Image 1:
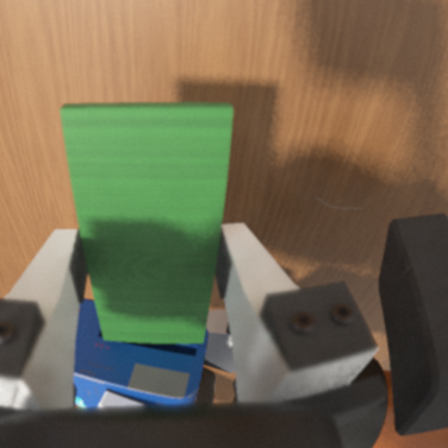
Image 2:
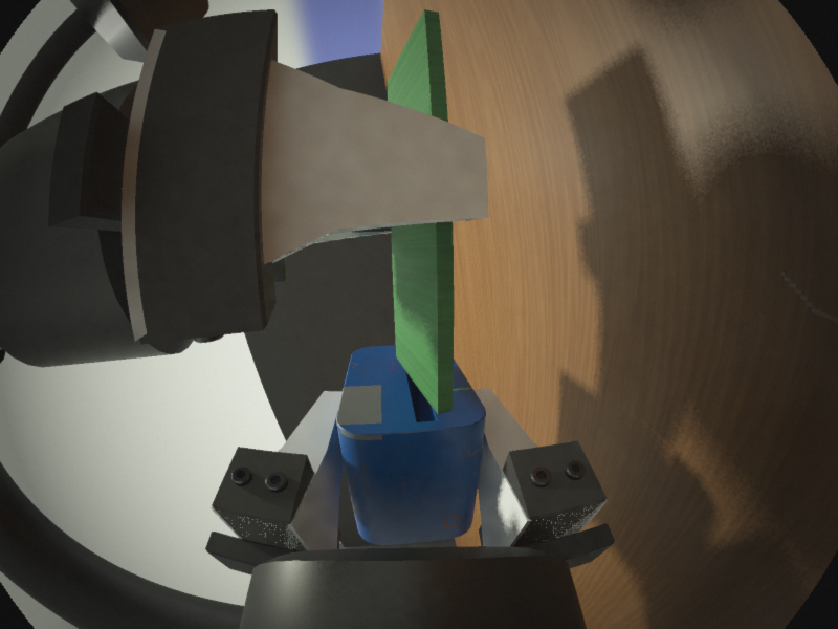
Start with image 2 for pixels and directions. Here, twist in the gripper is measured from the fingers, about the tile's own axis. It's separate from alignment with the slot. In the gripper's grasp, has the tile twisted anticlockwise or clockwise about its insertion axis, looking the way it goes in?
Clockwise

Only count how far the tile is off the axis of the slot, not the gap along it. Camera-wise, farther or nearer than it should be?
Nearer

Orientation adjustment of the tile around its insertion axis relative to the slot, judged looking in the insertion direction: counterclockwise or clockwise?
clockwise

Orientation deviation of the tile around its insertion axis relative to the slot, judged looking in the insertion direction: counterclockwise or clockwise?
counterclockwise
